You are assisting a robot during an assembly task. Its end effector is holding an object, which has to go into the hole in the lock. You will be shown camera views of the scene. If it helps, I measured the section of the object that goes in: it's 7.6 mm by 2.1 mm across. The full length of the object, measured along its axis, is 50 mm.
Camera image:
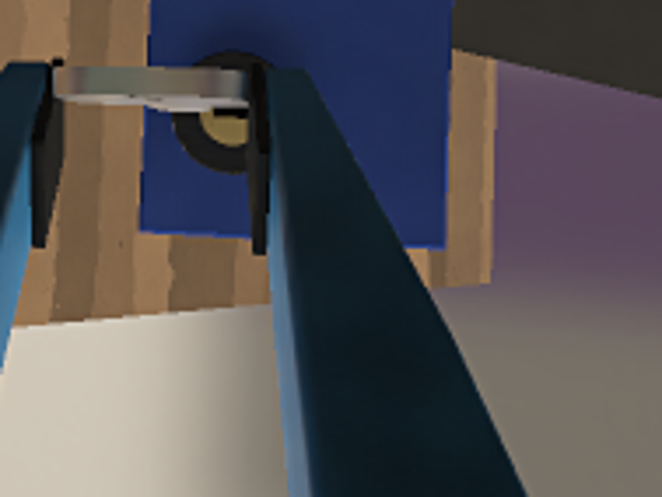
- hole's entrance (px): (232, 112)
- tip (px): (189, 104)
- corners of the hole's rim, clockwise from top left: (214, 105), (252, 107), (251, 118), (213, 117)
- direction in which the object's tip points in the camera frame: [0.15, 0.11, 0.98]
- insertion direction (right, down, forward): [0.09, 0.11, 0.99]
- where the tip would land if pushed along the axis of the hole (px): (210, 125)
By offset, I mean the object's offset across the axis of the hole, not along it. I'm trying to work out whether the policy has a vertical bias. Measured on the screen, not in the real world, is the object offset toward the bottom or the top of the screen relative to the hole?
Bottom
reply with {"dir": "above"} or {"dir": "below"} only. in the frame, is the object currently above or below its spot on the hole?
{"dir": "below"}
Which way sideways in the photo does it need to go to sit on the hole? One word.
right
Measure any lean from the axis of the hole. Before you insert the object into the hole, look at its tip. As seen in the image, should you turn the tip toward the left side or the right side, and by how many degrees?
The left side, 3.2 degrees
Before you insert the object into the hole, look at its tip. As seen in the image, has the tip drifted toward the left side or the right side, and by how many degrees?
The right side, 3.2 degrees
